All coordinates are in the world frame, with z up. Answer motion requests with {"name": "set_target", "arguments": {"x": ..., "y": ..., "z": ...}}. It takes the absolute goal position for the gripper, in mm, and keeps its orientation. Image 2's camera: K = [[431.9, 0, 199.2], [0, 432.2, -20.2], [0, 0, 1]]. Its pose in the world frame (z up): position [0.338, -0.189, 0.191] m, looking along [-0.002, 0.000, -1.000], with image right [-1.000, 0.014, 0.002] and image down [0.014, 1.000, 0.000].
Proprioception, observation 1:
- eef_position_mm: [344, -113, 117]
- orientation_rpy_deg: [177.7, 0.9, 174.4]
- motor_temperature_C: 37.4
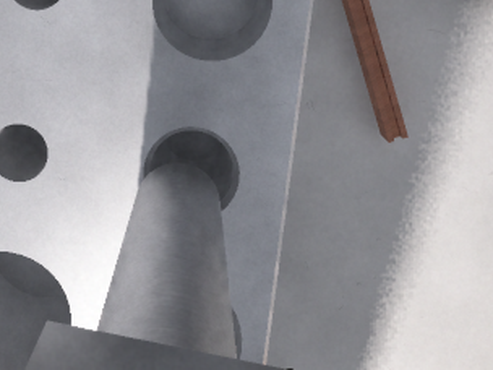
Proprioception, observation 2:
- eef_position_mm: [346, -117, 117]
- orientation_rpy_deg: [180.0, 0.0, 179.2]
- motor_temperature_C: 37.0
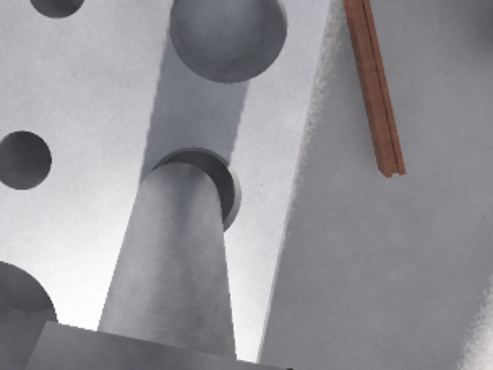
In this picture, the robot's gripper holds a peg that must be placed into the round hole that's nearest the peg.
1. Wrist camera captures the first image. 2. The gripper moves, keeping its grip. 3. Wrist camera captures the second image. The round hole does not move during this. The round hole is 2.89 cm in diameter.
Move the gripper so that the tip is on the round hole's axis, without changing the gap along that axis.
{"name": "set_target", "arguments": {"x": 341, "y": -119, "z": 117}}
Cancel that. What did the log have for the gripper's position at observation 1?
[344, -113, 117]
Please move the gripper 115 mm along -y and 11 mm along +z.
{"name": "set_target", "arguments": {"x": 346, "y": -232, "z": 128}}
